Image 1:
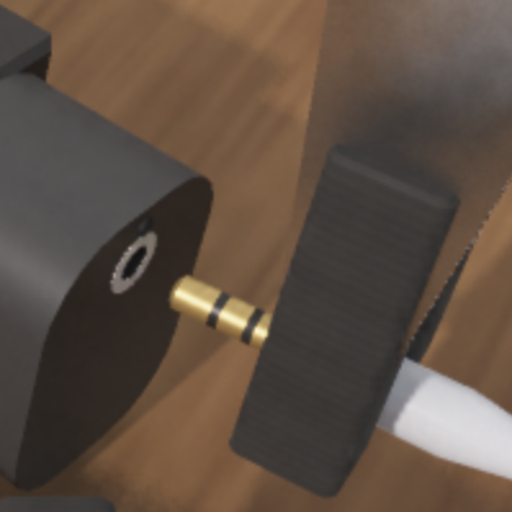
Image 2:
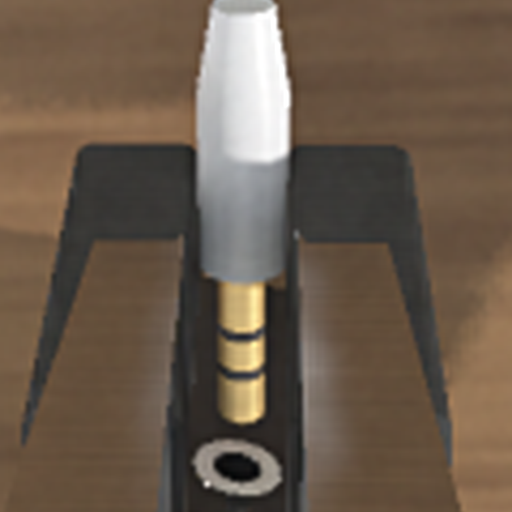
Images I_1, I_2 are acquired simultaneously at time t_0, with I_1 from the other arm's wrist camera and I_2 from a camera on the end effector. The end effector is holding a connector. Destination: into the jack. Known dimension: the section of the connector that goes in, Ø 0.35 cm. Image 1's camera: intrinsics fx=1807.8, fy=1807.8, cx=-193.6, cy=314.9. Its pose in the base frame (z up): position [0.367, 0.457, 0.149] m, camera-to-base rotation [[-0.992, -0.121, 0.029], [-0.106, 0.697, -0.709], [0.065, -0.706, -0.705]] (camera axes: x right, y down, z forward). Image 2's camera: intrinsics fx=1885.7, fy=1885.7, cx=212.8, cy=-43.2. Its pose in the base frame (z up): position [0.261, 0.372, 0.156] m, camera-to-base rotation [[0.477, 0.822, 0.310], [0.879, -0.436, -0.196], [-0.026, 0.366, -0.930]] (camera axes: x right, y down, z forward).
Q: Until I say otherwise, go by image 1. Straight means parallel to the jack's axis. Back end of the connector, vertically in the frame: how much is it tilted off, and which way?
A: 7°, up
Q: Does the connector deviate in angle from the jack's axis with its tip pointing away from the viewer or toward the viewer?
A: Toward
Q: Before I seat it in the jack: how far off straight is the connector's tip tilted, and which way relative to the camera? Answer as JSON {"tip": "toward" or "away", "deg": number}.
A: {"tip": "toward", "deg": 6}
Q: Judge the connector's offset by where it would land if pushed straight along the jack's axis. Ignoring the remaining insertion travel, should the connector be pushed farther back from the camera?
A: No.
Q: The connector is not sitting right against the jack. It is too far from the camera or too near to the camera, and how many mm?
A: Too far from the camera, by 1 mm.
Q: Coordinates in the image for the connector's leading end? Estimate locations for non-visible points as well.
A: [175, 289]
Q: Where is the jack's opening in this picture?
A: [133, 263]
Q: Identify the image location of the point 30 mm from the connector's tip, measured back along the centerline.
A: [476, 433]
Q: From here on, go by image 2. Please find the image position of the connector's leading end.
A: [242, 414]
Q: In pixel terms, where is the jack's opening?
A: [237, 467]
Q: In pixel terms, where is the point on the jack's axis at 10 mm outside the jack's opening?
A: [258, 362]
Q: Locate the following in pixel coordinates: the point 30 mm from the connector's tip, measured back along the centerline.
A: [243, 69]
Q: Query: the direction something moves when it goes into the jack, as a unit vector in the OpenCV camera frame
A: [-0.16, 0.92, 0.37]
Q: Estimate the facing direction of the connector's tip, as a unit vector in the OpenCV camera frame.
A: [0.00, 0.93, 0.37]
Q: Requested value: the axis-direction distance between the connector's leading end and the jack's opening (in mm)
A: 5 mm
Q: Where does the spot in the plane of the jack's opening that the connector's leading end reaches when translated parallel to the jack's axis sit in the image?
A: [232, 463]
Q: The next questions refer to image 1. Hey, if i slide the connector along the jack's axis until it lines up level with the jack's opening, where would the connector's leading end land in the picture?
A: [135, 264]
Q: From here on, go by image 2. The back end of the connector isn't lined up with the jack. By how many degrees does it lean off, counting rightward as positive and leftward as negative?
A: -9°
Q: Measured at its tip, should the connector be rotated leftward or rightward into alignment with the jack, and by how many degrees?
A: Leftward, 9°
